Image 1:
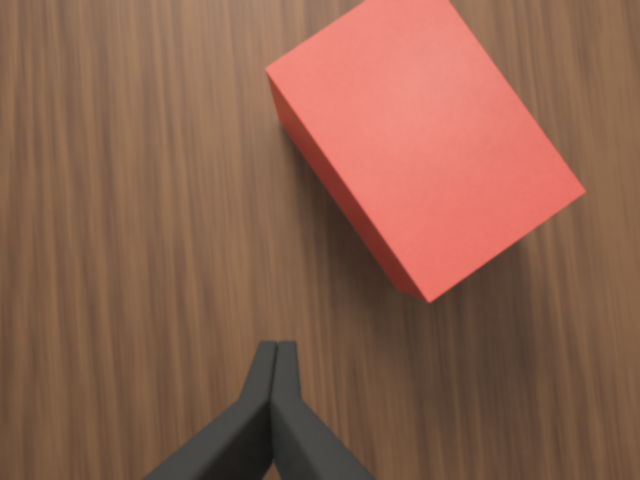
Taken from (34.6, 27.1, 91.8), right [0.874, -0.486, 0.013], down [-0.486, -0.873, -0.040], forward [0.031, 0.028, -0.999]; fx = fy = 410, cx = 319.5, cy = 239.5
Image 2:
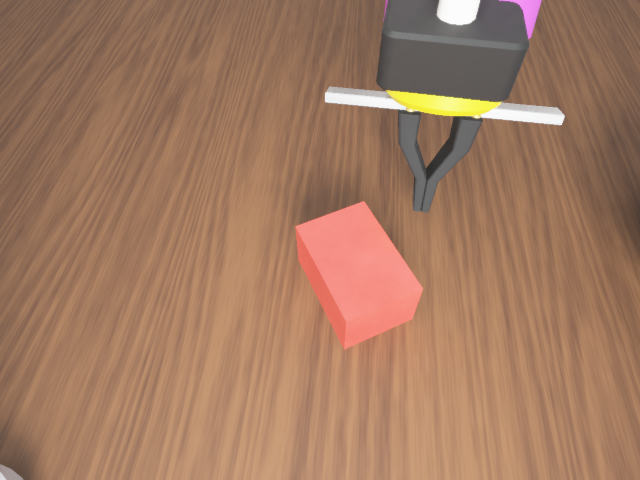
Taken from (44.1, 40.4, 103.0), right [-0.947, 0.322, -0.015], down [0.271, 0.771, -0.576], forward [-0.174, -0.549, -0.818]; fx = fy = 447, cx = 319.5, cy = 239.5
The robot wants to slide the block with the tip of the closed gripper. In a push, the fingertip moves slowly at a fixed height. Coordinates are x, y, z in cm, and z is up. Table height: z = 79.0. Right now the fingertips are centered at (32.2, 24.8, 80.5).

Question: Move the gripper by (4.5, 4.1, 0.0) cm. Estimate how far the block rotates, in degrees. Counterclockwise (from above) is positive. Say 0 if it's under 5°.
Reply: -23

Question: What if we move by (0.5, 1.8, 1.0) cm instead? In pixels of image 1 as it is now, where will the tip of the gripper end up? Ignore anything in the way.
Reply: (257, 311)

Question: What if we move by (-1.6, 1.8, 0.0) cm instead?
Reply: (194, 341)

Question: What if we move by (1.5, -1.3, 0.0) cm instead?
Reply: (351, 387)
